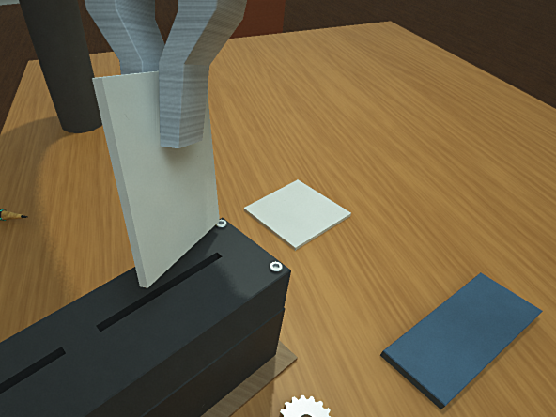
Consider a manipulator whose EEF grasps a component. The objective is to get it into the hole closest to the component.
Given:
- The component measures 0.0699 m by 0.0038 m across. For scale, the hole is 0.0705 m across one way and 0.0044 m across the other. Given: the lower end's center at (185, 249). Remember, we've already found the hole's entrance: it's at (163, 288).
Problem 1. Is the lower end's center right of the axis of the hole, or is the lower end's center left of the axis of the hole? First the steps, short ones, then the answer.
Lower end at (185, 249), hole at (163, 288)
Gap along the axis ≈ 16.0 mm
Pushed straight in, it lands at (188, 271)
Its miss has a component of 27.6 px right
Scale that way ≈ 2.03 px/mm
Offset = 27.6 / 2.03 = 13.6 mm
Final answer: Right

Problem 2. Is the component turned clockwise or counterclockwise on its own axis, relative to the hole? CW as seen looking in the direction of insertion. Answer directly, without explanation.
Counterclockwise

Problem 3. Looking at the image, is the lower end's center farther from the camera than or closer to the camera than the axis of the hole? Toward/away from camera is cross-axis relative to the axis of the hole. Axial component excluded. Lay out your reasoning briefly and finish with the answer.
Lower end at (185, 249), hole at (163, 288)
Gap along the axis ≈ 16.0 mm
Pushed straight in, it lands at (188, 271)
Its miss has a component of 12.8 px farther from the camera
Scale that way ≈ 1.54 px/mm
Offset = 12.8 / 1.54 = 8.3 mm
Final answer: Farther

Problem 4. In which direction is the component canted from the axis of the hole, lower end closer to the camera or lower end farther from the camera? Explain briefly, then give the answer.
If it were straight, the component would be seen about 45° from end-on
It's seen about 64° from end-on
Its top leans 64 - 45 = 19° farther from the camera, so its lower end points closer to the camera
Final answer: Closer
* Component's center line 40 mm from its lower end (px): (173, 163)
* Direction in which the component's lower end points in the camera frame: [0.10, 0.87, 0.48]
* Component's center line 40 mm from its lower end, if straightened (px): (176, 176)
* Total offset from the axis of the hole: 15.9 mm
